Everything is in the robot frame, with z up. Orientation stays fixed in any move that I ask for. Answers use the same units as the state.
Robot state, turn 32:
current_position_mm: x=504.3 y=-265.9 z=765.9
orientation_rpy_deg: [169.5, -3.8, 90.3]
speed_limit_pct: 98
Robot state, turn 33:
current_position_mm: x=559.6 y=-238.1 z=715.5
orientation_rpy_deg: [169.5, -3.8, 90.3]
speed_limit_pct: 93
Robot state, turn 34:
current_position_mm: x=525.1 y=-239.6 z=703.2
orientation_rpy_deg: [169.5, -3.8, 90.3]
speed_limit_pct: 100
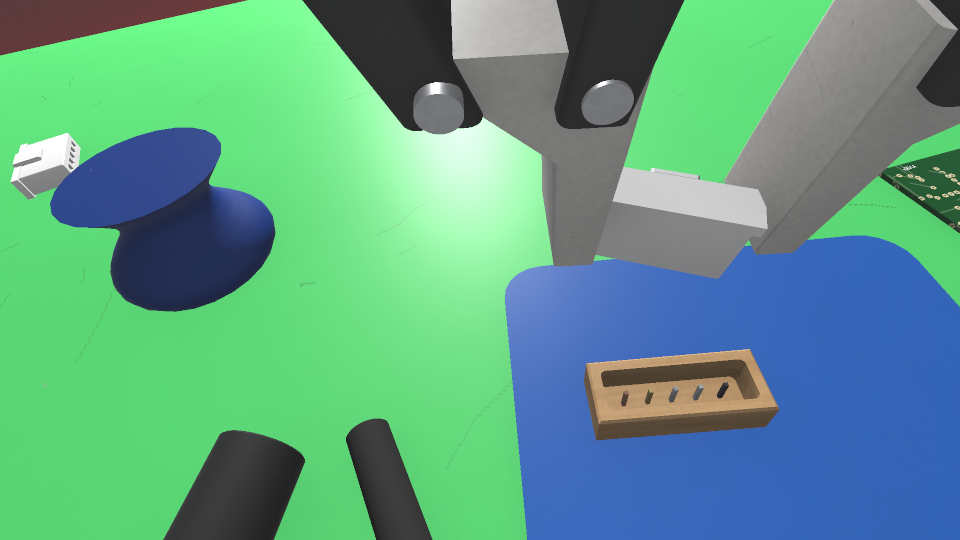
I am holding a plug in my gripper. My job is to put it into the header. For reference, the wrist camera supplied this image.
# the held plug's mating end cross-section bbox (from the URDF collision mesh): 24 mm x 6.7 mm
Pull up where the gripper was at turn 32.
x=504.3 y=-265.9 z=765.9

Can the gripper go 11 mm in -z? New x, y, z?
x=525.1 y=-239.6 z=692.2

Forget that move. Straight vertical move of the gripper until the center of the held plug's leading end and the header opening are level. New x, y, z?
x=525.1 y=-239.6 z=689.8
